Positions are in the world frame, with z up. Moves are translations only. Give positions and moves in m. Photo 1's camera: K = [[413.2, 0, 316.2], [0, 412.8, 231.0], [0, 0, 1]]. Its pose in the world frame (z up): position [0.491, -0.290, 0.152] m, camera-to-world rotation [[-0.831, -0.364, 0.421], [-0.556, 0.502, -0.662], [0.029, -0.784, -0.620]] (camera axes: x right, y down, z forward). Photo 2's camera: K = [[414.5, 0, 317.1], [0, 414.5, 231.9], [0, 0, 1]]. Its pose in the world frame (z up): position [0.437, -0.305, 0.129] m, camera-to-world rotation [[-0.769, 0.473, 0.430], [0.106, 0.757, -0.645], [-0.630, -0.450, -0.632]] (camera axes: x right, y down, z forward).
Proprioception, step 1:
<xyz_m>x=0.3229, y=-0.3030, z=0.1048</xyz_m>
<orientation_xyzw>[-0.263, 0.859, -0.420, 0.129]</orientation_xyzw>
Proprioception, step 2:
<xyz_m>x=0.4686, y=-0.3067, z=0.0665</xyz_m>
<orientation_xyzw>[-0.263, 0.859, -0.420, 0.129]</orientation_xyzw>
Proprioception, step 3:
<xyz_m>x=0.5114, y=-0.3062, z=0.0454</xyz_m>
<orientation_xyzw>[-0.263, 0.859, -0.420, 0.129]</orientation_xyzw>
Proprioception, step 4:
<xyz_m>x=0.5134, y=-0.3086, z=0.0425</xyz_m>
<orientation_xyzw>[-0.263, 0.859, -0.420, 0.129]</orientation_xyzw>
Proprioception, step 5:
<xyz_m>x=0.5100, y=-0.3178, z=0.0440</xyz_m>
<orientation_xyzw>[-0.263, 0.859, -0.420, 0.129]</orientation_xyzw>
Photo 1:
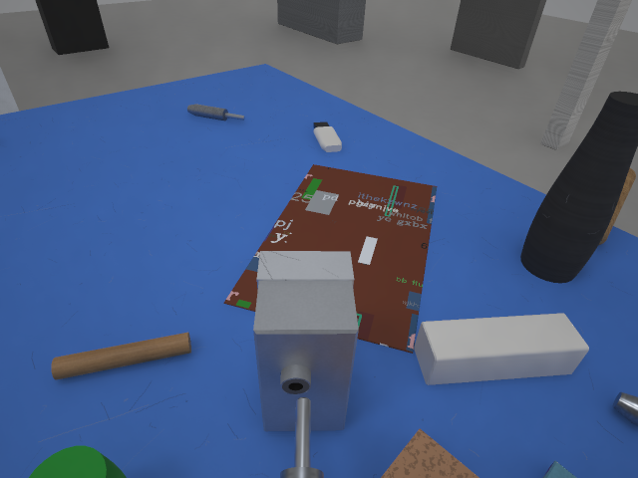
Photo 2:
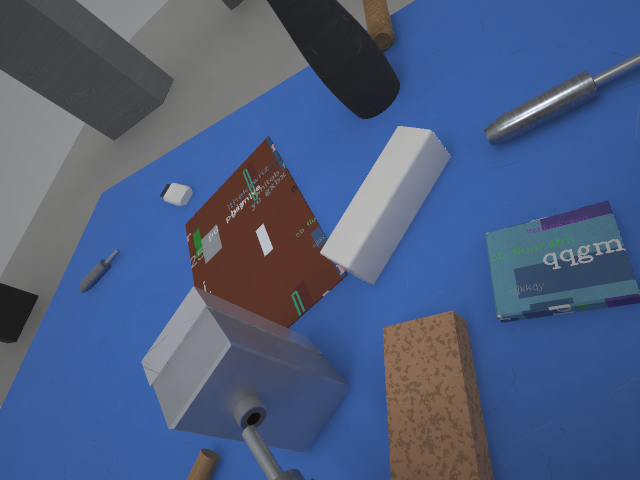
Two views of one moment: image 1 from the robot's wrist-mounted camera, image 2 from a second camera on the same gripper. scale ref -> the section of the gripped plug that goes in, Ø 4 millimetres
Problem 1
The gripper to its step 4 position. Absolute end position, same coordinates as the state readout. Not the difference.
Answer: x=0.5134, y=-0.3086, z=0.0425

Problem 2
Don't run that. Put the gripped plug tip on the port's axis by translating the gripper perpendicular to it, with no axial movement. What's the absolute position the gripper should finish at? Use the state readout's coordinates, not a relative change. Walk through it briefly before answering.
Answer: Now at x=0.5100, y=-0.3178, z=0.0440
Move by x=0.0018, y=0.0013, z=-0.0092
x: 0.5100 + 0.0018 = 0.5118
y: -0.3178 + 0.0013 = -0.3165
z: 0.0440 - 0.0092 = 0.0348
=> x=0.5118, y=-0.3165, z=0.0348

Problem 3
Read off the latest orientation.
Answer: [-0.263, 0.859, -0.420, 0.129]
